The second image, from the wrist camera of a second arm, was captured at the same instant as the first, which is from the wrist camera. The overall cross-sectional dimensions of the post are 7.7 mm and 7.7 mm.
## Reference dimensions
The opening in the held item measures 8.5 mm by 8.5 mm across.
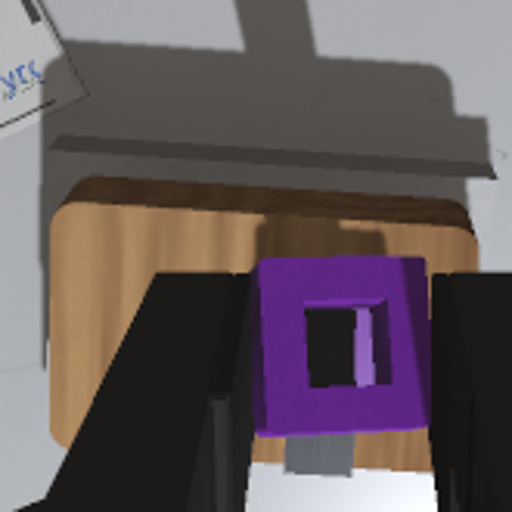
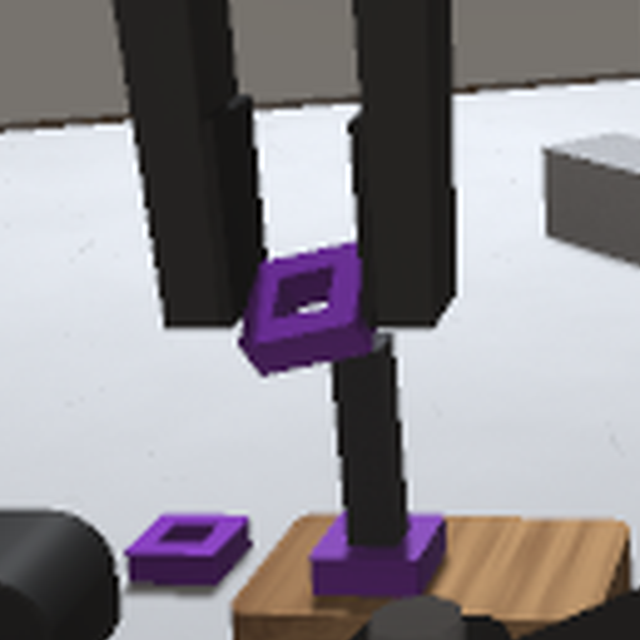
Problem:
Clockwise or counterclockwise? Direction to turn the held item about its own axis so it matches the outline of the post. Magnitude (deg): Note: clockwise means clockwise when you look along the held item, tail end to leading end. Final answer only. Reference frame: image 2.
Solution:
Clockwise, 4 degrees
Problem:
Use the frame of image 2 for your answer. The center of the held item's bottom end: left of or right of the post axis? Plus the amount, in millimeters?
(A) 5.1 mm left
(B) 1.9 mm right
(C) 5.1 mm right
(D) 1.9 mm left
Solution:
A
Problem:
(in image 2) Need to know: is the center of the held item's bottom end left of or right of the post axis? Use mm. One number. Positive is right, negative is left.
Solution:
-5.1
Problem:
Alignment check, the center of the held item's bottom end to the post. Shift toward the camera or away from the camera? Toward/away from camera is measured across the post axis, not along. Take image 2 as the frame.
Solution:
Away
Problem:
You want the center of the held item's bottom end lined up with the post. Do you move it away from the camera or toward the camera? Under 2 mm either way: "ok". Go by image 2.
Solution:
Away
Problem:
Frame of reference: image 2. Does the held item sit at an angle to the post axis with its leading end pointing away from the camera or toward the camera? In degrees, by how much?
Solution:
Away, 23 degrees
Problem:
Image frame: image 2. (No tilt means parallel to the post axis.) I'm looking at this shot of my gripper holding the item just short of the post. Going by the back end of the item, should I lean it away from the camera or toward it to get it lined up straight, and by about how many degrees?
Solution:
Away from the camera, 23°
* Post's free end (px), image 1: (319, 443)
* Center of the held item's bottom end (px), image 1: (332, 350)
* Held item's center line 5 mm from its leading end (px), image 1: (344, 344)
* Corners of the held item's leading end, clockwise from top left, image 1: (245, 269), (406, 266), (417, 430), (254, 438)
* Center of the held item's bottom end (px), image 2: (324, 322)
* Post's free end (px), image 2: (361, 340)
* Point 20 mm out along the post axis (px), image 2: (350, 214)
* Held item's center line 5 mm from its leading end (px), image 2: (308, 299)
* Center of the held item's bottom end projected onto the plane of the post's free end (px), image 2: (328, 372)
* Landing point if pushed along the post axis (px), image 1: (332, 324)
